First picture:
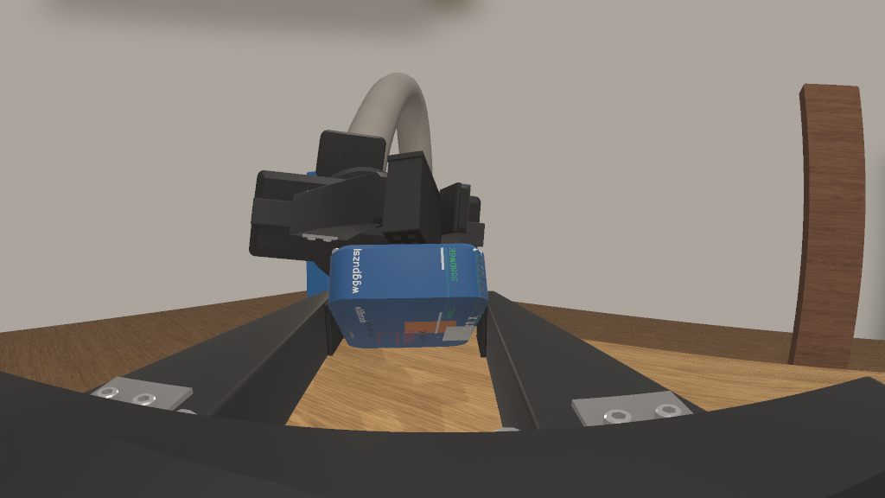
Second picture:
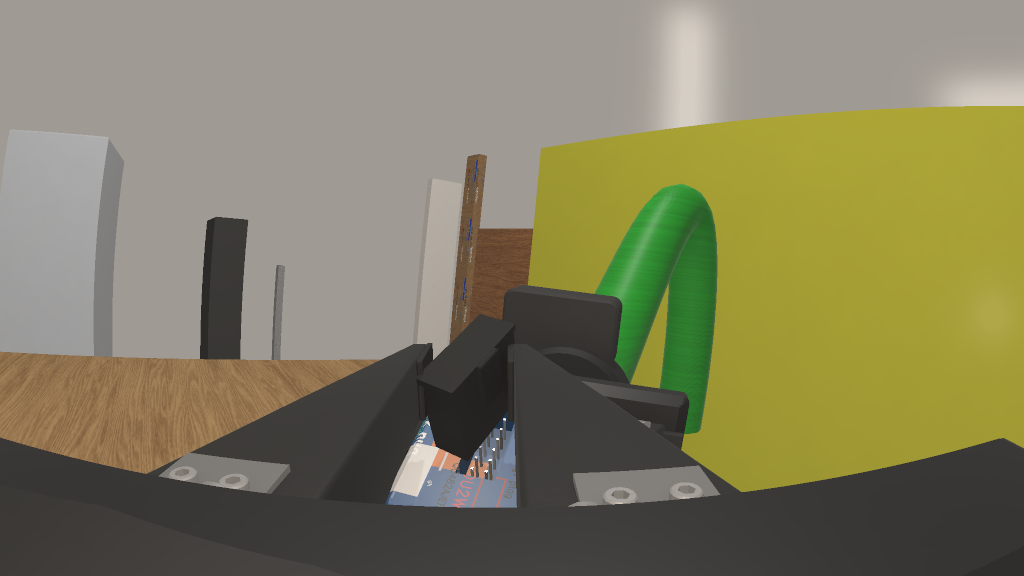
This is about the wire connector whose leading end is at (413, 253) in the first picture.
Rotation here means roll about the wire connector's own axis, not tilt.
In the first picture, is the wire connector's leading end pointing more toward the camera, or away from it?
toward
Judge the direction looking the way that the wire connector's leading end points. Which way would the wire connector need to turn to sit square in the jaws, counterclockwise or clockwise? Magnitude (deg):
counterclockwise, 31 degrees
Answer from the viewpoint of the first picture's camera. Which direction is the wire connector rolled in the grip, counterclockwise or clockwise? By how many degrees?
counterclockwise, 31 degrees
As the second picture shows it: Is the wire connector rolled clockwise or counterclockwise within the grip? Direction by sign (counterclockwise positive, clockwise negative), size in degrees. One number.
-31
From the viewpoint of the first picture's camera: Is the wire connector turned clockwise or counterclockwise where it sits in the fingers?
counterclockwise
